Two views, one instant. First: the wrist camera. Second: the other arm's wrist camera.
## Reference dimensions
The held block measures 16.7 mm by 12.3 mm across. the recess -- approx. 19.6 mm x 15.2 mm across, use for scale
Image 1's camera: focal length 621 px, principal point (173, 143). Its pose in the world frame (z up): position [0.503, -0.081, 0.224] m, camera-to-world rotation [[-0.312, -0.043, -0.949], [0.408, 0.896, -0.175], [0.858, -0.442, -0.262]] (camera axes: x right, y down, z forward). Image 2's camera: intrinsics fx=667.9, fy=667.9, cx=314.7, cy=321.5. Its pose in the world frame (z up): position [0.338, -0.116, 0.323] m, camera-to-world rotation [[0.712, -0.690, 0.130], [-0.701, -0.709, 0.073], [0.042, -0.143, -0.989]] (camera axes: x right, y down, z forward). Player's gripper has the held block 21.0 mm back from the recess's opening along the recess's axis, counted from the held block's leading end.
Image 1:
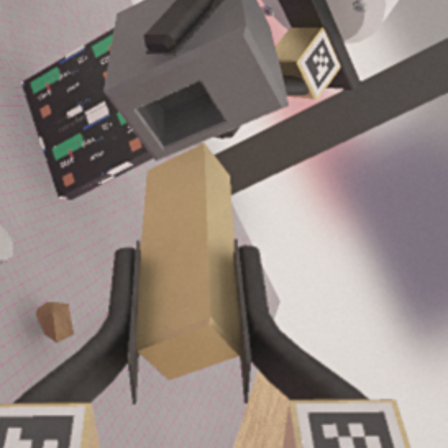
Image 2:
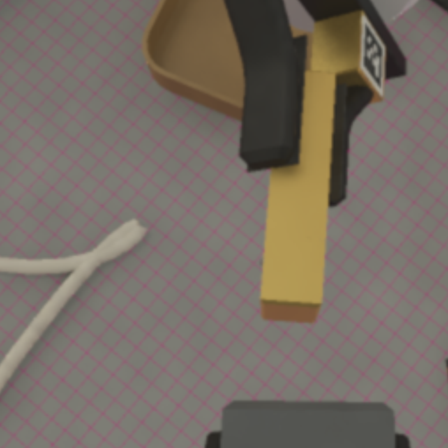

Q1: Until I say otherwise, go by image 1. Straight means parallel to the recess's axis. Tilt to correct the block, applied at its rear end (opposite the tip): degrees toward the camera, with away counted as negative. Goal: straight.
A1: -3°

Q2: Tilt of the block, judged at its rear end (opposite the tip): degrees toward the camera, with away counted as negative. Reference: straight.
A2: 3°

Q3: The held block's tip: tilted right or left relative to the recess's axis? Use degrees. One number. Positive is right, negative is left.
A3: 1

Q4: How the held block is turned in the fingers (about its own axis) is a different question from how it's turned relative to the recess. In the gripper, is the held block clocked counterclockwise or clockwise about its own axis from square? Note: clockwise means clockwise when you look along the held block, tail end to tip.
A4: Counterclockwise

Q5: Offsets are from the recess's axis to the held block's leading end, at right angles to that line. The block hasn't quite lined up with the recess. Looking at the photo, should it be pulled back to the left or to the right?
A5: It should be pulled back to the left.

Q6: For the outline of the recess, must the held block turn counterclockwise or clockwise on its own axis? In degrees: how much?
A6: Clockwise, 4 deg

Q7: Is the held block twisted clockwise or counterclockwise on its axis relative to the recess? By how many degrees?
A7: Counterclockwise, 4 deg

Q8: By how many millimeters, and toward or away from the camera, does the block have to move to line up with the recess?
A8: 1.6 mm toward the camera.

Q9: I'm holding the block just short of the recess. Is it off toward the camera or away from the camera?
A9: It's off away from the camera.

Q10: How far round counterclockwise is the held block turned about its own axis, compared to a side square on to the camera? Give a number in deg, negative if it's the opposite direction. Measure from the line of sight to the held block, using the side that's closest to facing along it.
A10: 32
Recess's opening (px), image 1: (181, 116)
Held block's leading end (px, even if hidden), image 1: (188, 171)
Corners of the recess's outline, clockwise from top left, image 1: (136, 110), (200, 81), (225, 122), (163, 148)
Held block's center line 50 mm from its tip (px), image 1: (188, 340)
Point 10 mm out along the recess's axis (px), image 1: (181, 139)
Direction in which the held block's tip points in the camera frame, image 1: [0.02, -0.59, 0.80]
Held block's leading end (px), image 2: (289, 314)
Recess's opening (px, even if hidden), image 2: (298, 414)
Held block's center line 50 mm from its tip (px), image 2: (304, 100)
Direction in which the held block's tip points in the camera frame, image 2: [-0.06, 0.98, -0.21]
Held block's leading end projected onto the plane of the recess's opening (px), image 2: (287, 414)
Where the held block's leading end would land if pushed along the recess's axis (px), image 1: (187, 121)

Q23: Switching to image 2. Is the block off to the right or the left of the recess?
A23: It's off to the left.

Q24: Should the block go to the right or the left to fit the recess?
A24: It should go to the right.
